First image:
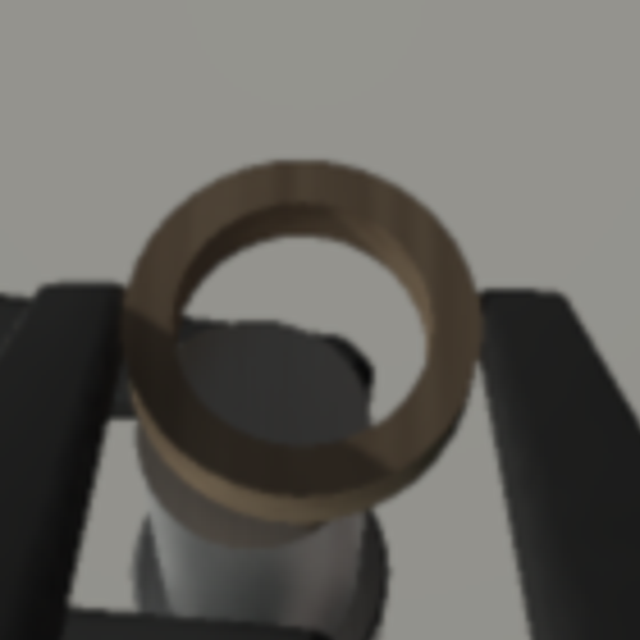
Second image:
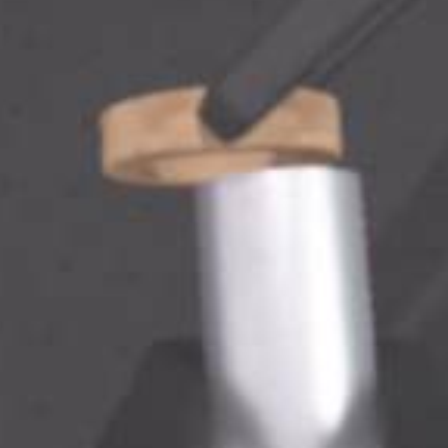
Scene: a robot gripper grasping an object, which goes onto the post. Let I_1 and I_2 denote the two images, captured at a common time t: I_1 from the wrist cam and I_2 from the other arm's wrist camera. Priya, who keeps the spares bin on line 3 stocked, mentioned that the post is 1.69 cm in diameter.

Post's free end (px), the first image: (254, 430)
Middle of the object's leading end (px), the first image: (301, 351)
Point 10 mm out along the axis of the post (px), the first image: (251, 379)
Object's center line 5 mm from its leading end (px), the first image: (301, 324)
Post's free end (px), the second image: (277, 182)
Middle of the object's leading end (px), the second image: (223, 167)
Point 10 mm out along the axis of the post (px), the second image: (270, 88)
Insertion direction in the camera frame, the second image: [0.07, 0.98, -0.19]
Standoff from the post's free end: 2.4 mm
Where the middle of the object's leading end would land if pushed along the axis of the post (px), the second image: (225, 189)
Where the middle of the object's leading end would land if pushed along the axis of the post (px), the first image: (301, 363)
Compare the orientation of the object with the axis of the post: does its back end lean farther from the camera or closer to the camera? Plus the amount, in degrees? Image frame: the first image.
0.0°
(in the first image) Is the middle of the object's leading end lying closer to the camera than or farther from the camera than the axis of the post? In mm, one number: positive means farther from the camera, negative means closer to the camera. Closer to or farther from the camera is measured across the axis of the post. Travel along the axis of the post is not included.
+5.0
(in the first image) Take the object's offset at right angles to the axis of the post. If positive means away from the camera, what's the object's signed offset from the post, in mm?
+5.0 mm
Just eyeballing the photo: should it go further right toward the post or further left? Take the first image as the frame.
It should go further left.
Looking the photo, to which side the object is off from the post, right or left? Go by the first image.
Right
